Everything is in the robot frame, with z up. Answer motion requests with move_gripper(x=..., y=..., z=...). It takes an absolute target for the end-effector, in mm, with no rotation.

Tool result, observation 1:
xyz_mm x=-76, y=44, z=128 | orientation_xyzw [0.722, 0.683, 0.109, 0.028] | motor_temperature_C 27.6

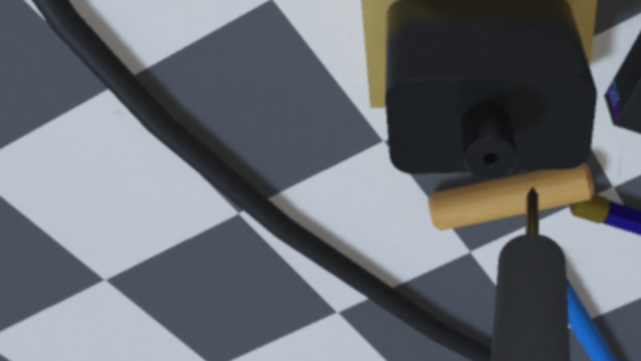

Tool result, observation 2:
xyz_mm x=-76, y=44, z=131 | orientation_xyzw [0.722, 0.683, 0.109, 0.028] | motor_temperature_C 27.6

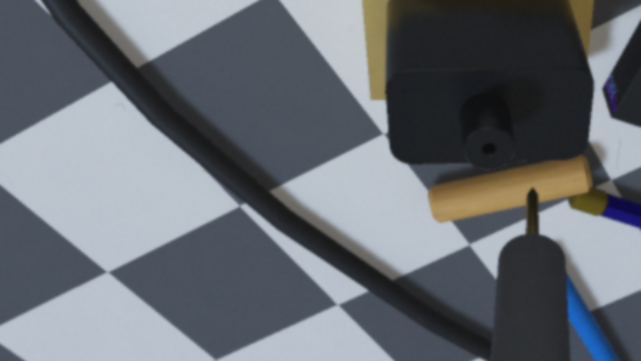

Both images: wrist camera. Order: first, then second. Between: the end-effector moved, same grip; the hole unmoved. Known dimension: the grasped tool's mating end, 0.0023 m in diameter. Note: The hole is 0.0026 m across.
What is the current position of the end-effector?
x=-76, y=44, z=131
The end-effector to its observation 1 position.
move_gripper(x=-76, y=44, z=128)
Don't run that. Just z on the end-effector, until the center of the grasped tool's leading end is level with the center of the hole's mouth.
move_gripper(x=-76, y=44, z=118)
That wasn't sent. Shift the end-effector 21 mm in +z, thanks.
move_gripper(x=-76, y=44, z=152)
